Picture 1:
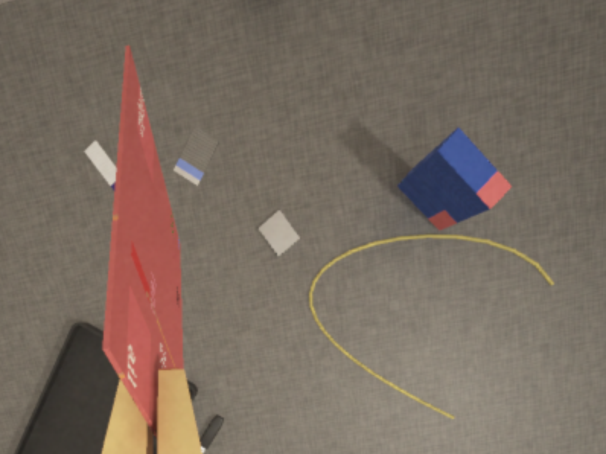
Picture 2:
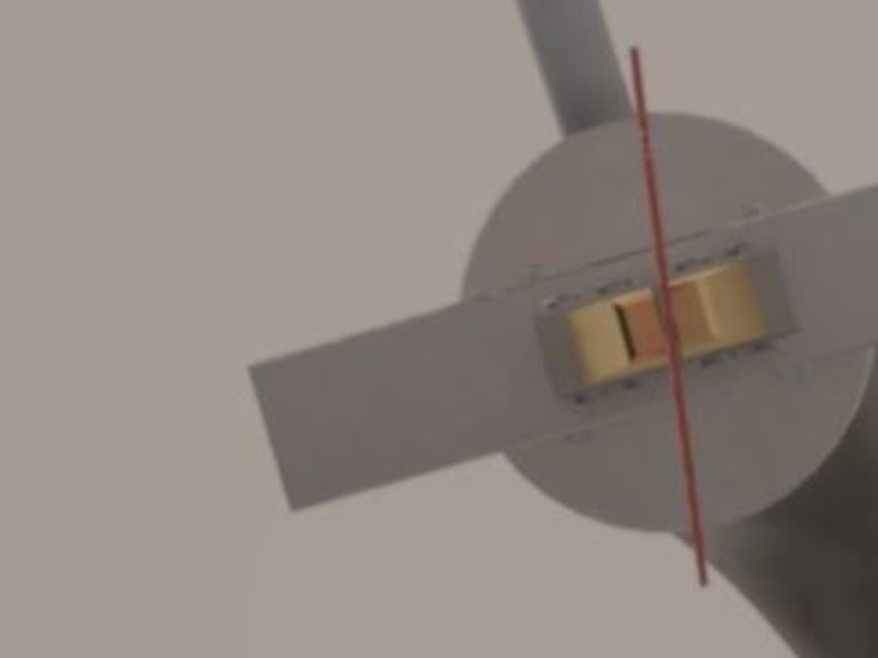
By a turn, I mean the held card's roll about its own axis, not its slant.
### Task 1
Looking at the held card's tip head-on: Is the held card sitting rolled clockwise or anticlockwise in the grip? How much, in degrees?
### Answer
8° clockwise
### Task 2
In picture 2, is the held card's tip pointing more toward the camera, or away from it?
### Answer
Toward
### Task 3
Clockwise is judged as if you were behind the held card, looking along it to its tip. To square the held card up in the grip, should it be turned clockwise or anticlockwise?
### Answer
Clockwise
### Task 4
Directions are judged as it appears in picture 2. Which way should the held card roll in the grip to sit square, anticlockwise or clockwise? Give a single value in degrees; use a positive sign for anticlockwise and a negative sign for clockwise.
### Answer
8
